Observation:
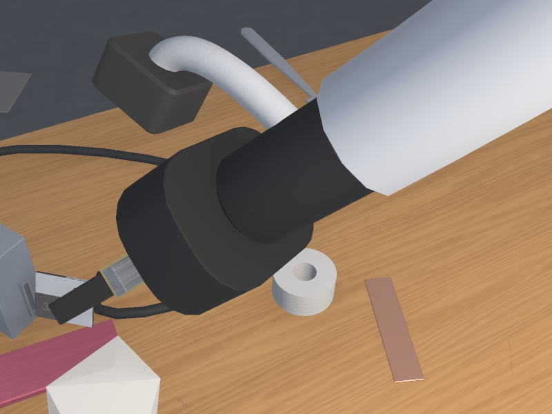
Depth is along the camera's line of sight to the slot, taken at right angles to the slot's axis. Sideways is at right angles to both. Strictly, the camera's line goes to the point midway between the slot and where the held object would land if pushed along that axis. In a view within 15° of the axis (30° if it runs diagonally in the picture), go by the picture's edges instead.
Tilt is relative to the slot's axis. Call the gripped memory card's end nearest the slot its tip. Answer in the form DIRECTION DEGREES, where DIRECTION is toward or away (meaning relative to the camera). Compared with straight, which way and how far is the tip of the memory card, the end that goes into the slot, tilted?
toward 3
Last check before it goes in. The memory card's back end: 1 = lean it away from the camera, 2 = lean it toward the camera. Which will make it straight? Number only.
2
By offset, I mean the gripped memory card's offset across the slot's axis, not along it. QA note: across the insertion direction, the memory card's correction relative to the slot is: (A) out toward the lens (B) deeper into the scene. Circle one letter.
B
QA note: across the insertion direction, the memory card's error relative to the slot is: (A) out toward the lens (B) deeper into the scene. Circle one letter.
A
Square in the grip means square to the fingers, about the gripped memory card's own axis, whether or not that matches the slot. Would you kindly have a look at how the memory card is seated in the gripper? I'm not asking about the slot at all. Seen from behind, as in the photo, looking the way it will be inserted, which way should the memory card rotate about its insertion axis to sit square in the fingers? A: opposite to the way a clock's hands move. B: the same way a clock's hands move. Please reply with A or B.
A
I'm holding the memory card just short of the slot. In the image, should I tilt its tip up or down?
Up
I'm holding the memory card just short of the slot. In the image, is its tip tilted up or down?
Down
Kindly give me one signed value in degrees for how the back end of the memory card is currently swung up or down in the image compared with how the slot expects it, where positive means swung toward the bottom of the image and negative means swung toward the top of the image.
-17°
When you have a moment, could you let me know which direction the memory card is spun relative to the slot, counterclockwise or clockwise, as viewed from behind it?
Clockwise
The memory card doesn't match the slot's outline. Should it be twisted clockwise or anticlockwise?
anticlockwise
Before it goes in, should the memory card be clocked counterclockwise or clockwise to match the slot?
counterclockwise
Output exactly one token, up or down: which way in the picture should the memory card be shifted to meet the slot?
down
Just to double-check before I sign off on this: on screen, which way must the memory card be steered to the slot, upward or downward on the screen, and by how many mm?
Downward, 3.6 mm
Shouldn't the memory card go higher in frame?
No
